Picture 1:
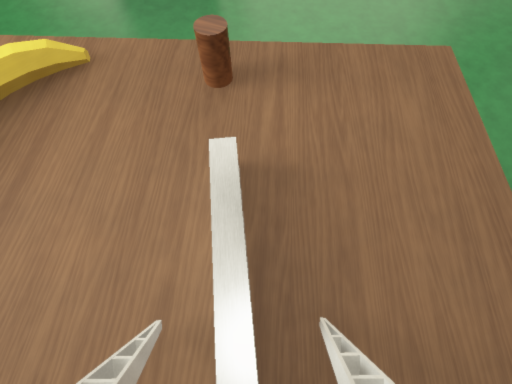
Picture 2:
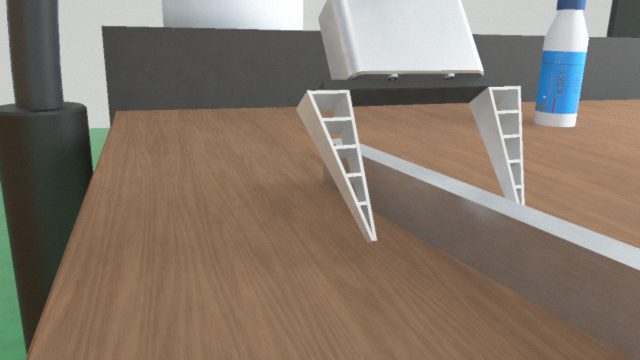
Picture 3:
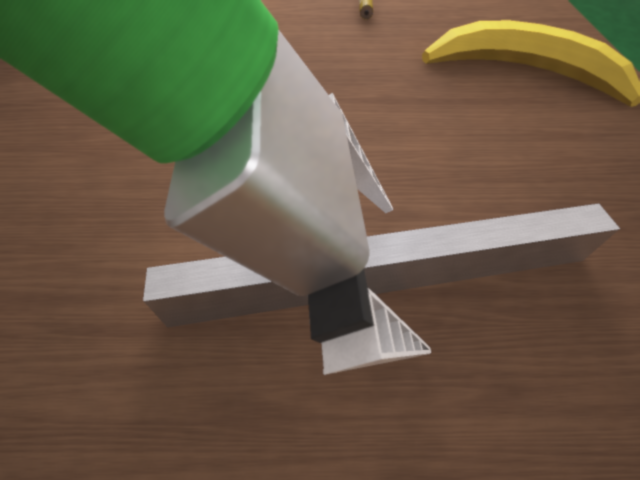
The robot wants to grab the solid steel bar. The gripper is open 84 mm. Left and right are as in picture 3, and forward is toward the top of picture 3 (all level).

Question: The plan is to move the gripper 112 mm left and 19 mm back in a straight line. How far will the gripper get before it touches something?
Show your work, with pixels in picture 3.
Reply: Path of the gripper's tip: [404, 271] to [189, 302]
Height above the table: 8 mm to 8 mm
Nothing is in the way.
Answer: All the way
